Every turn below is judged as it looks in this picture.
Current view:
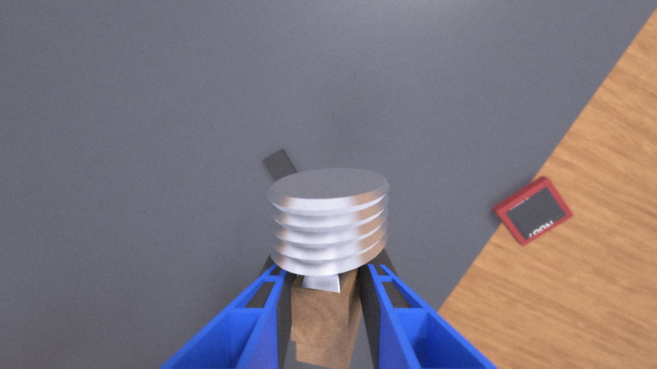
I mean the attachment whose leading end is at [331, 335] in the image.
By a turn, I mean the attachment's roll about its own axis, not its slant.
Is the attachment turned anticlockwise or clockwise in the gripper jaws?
Clockwise
